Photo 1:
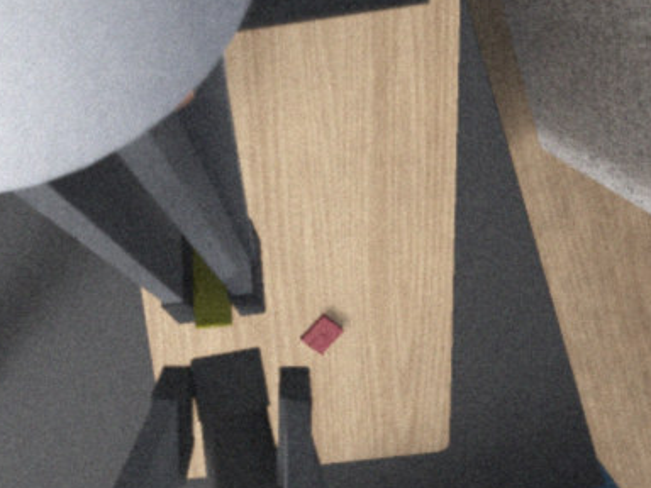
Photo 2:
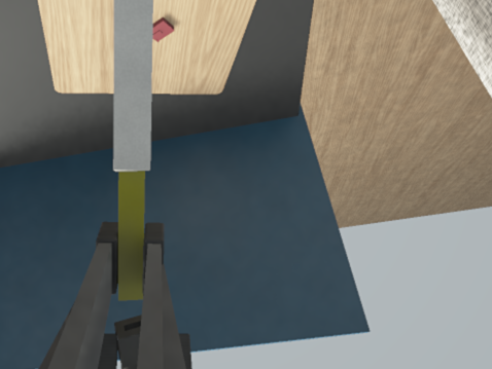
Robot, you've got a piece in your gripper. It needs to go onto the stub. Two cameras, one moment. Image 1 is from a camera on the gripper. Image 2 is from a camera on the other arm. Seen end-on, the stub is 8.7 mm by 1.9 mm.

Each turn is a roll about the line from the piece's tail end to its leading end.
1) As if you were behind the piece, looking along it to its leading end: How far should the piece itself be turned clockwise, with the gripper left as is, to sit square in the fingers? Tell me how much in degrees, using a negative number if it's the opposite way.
-9
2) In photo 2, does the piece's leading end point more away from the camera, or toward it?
toward
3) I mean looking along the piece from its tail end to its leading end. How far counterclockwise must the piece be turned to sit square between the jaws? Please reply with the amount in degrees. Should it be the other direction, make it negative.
9
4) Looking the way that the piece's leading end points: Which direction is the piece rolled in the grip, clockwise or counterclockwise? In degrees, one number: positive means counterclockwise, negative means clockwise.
-9
